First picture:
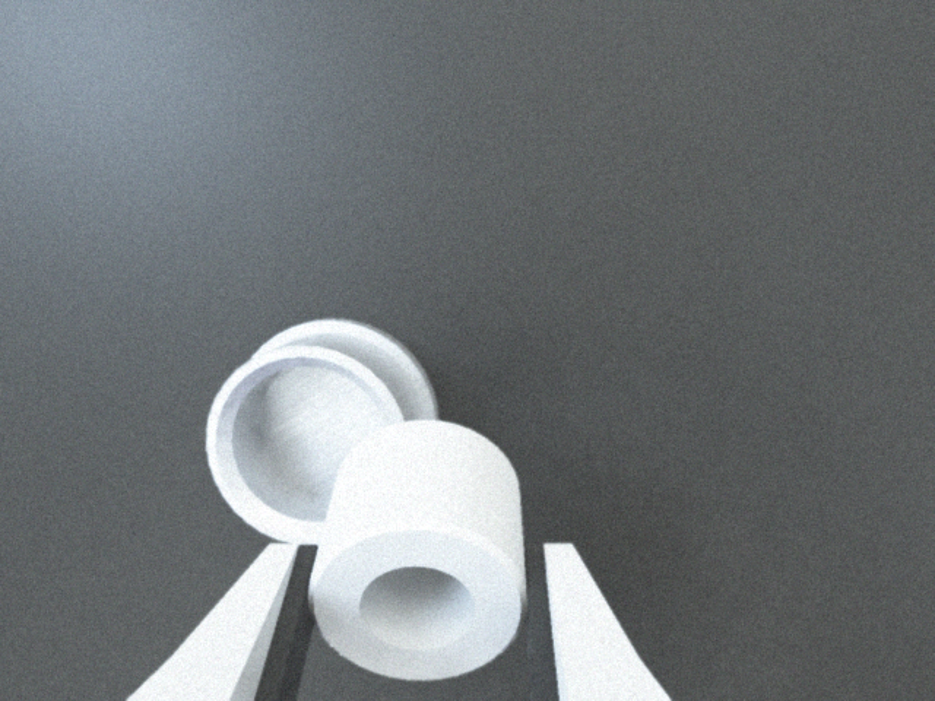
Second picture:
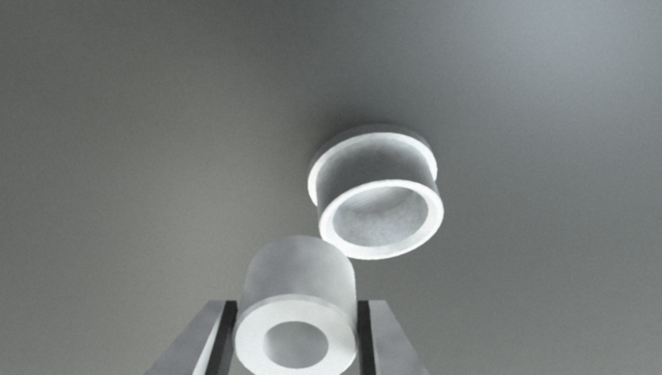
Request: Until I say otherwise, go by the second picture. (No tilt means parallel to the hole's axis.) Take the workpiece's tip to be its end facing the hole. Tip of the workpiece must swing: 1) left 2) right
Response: 1
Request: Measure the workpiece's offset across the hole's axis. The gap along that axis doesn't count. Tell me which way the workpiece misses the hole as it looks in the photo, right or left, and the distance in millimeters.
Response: Left, 22.2 millimeters
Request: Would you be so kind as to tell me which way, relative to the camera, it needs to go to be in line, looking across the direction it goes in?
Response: Away from the camera
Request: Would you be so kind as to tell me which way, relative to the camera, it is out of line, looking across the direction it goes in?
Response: Toward the camera
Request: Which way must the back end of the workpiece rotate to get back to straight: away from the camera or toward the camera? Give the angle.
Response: Away from the camera, 19°
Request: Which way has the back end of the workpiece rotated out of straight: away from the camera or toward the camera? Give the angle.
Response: Toward the camera, 19°
